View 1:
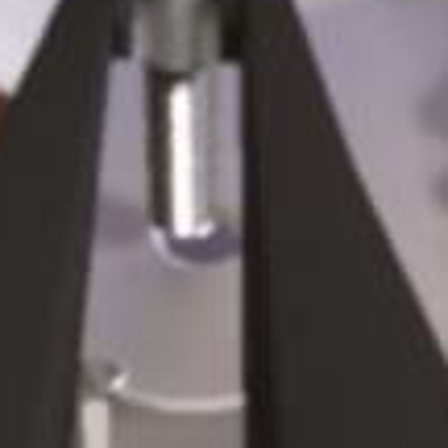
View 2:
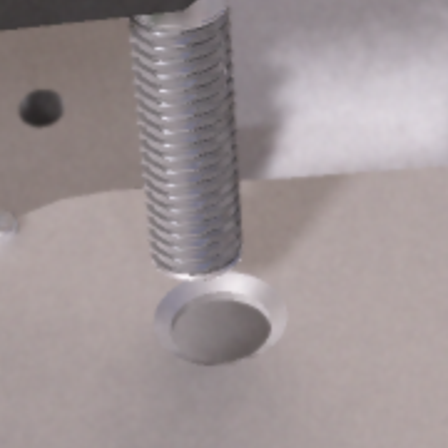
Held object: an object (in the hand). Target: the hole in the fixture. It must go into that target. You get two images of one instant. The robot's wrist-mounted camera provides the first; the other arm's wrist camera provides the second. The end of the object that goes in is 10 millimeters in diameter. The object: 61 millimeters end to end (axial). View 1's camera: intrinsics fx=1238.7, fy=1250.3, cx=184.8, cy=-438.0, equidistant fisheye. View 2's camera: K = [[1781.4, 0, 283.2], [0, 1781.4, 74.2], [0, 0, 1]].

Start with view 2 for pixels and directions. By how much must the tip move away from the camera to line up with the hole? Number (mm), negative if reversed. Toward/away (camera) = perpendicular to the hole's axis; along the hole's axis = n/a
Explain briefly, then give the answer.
View 2: tip at (197, 253), hole at (220, 317)
View 1: tip at (183, 214), hole at (200, 232)
Let g be the gap along the axis, d the offset away from view 2's camera, and s the offset to the right in view 2
s ≈ -1.9 mm
In view 2 it looks 6.8 mm out along the axis: 0.72 g + 0.69 d = 6.8
In view 1 it looks -2.6 mm across the axis (right is positive): -0.96 d - 0.26 s = -2.6
Solving: g = 6.4 mm, d = 3.2 mm
=> -3.2
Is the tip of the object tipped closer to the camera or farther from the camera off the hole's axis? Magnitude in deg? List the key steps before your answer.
If it were straight, the object would be seen about 48° from end-on
It's seen about 51° from end-on
Its rear end leans 51 - 48 = 3° farther from the camera, so its tip points closer to the camera
=> 3 deg closer
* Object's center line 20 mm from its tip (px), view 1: (181, 109)
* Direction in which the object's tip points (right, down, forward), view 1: [0.01, 0.96, 0.28]
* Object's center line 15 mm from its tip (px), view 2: (188, 136)
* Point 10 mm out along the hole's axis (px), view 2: (214, 246)
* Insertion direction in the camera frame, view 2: [0.04, 0.81, 0.59]
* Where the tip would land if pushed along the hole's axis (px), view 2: (200, 298)
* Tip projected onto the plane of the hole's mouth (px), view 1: (181, 244)
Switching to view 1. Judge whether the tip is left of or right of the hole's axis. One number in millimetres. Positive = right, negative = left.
-2.6
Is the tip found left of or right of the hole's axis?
Left
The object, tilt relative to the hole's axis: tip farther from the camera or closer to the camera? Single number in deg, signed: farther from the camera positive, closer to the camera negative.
0
